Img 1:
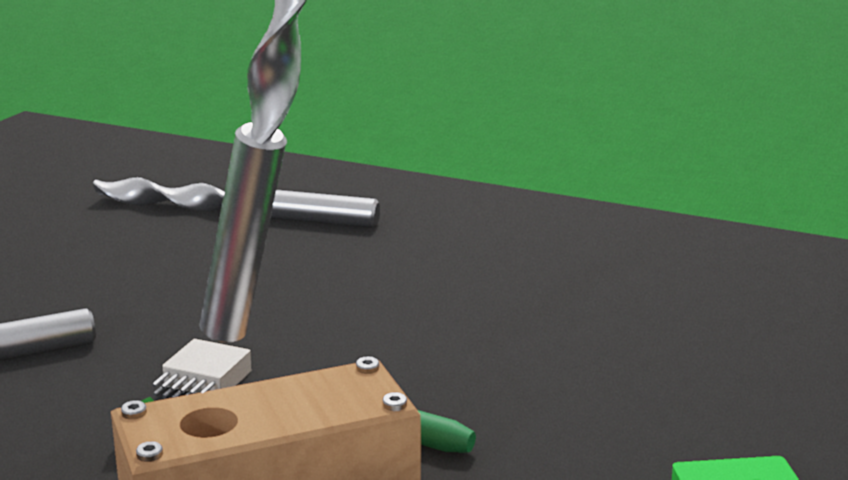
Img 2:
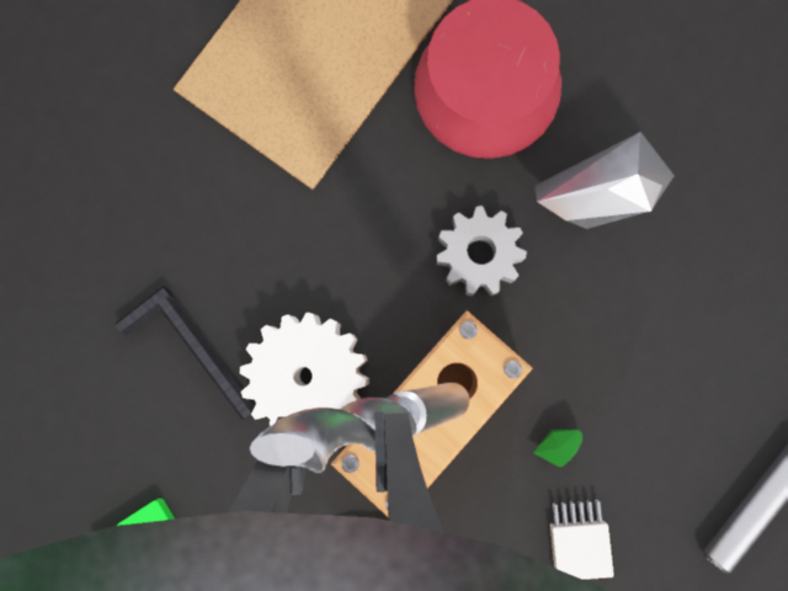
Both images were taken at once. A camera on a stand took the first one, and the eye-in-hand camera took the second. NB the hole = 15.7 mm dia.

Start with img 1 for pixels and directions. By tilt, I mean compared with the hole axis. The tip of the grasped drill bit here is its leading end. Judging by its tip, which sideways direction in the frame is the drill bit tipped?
Left
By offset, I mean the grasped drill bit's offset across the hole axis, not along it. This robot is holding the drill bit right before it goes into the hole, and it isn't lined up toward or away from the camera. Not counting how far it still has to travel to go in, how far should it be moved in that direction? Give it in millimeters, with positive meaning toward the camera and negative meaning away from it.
+2.5 mm
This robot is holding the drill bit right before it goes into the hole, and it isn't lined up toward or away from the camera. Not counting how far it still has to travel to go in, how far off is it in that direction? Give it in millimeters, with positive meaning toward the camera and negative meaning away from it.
-2.5 mm
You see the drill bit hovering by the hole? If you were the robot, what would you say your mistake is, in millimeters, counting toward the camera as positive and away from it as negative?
-2.5 mm
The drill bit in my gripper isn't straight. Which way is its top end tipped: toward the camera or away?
Toward the camera.
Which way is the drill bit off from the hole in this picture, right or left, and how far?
Right, 5.3 mm
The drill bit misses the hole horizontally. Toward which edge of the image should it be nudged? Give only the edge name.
left
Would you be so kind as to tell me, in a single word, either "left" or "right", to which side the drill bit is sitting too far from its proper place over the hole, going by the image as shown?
right
